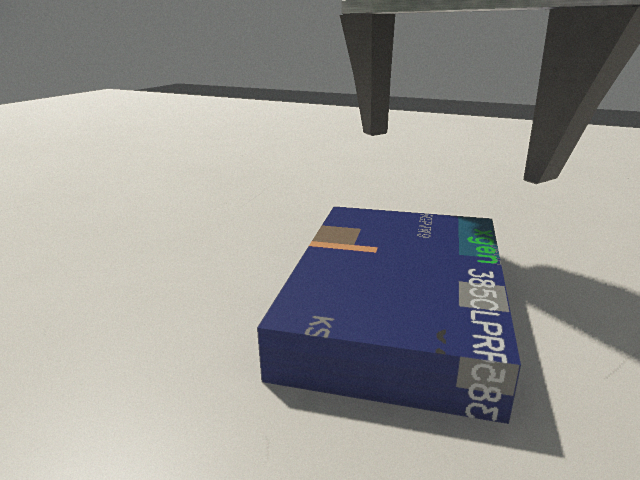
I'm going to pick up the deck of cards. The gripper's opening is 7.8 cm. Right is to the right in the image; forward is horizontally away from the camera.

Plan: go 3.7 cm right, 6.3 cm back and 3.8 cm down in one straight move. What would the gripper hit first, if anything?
The deck of cards
